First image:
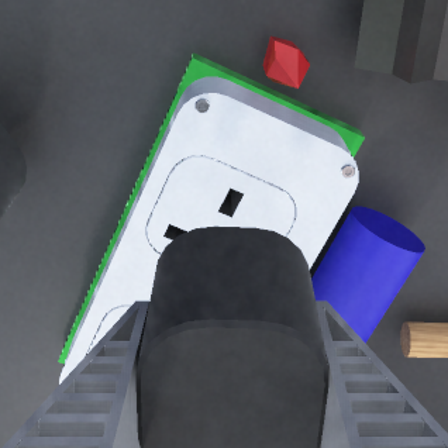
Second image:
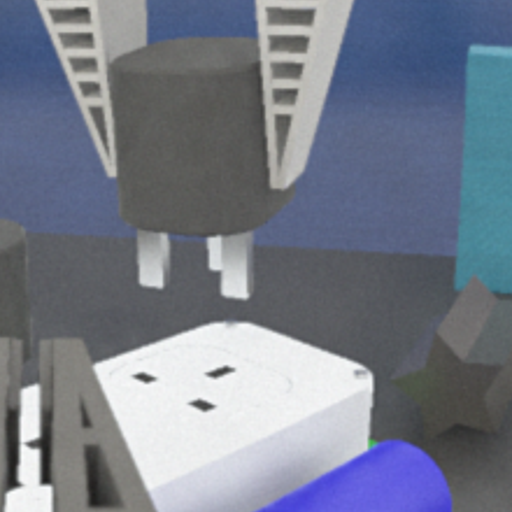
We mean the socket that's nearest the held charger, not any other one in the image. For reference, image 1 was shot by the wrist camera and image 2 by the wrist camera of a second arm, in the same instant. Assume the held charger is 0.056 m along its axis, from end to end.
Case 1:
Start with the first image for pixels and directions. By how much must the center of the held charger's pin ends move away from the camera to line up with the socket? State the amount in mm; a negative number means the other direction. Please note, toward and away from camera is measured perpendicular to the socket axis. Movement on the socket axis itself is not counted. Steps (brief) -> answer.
The first image: leading end at (231, 264), socket at (220, 222)
The second image: leading end at (211, 275), socket at (199, 380)
Let g be the gap along the axis, d the offset away from the first image's camera, and s the offset to the right in the first image
s ≈ 2.7 mm
In the first image it looks 11.5 mm out along the axis: 0.42 g + 0.91 d - 0.01 s = 11.5
In the second image it looks 26.1 mm out along the axis: 0.91 g - 0.4 d - 0.15 s = 26.1
Solving: g = 28.8 mm, d = -0.6 mm
=> 0.6
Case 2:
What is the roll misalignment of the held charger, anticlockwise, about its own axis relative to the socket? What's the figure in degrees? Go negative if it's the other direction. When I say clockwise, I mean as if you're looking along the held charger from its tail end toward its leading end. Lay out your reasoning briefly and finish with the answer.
Across its leading end, its midline runs from (179, 262) to (282, 266)
Matched to the socket, that would run from (183, 245) to (277, 283)
So it's rolled about 23° anticlockwise
=> 23
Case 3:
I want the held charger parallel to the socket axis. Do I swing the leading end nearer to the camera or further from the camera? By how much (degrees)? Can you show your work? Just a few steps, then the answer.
Leading end at (231, 264)
50 mm back along its center line: (231, 392)
If it were straight, that would be at (235, 381)
The difference has a component of 10.3 px further from the camera
At about 3.93 px/mm, that's 10.3 / 3.93 = 2.6 mm
Its tail end leans asin(2.6 / 50) = 3° that way, so its leading end points nearer to the camera
=> Further, 3°
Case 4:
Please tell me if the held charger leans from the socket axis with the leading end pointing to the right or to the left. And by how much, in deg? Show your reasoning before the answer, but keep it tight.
Leading end at (231, 264)
50 mm back along its center line: (231, 392)
If it were straight, that would be at (235, 381)
The difference has a component of 4.7 px to the left
At about 4.87 px/mm, that's 4.7 / 4.87 = 1.0 mm
Its tail end leans asin(1.0 / 50) = 1° that way, so its leading end points to the right
=> Right, 1°
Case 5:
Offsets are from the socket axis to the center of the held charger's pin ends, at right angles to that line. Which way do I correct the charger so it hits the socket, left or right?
left
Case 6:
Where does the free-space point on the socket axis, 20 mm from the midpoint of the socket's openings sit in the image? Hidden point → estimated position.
(221, 252)
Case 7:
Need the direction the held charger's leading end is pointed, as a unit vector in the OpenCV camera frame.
[0.00, -0.45, 0.89]
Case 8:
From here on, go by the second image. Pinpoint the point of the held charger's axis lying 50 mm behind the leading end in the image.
(202, 78)
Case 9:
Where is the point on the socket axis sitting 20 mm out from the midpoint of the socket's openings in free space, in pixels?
(200, 308)
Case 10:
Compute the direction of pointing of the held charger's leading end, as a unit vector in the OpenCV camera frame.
[0.07, 0.94, 0.33]
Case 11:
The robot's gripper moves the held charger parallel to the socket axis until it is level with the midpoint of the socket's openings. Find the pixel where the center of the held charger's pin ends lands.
(210, 380)
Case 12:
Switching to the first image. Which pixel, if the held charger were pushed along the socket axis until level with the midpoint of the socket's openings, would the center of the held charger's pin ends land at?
(229, 220)
